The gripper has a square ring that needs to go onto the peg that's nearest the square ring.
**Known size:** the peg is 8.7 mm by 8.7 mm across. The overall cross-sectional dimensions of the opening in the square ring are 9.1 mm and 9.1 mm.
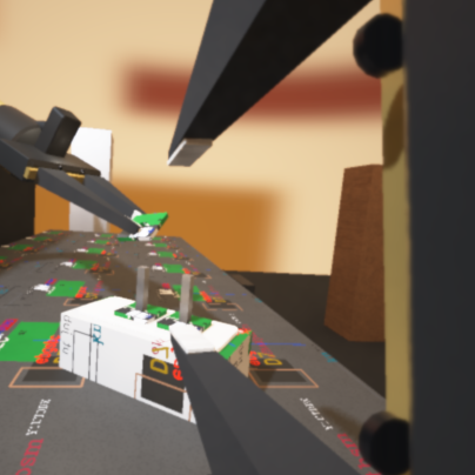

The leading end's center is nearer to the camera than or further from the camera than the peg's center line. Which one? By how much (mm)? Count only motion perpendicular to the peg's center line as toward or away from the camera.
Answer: Hard to tell from this view: somewhere between 16.0 mm nearer and 9.0 mm further. I'd look again from closer, or from another side.

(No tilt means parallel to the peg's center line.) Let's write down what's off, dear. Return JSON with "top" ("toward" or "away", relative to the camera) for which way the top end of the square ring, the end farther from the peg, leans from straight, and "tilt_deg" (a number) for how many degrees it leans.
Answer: {"top": "toward", "tilt_deg": 24}

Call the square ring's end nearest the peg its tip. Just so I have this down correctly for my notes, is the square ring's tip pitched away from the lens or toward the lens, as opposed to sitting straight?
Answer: Away

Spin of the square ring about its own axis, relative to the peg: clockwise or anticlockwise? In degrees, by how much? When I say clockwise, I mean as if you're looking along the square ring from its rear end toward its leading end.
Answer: 0°

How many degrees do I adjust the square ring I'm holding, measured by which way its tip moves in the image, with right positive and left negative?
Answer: -25°

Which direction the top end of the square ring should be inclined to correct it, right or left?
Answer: It should be inclined to the right.

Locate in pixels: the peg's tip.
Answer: (143, 267)

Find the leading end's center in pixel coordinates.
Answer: (144, 228)

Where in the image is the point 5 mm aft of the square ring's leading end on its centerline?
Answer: (142, 224)

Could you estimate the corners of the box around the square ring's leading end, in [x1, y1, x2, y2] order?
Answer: [118, 216, 169, 241]

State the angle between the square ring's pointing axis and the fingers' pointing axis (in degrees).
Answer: 62

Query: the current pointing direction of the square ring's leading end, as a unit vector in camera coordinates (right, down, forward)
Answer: [0.34, 0.80, 0.50]

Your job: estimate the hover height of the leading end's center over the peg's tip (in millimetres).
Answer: 38.4

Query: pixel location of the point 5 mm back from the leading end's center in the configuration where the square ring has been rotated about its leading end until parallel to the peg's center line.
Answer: (144, 224)

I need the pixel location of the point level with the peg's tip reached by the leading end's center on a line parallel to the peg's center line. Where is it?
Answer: (141, 266)

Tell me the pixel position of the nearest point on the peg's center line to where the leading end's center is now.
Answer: (146, 229)
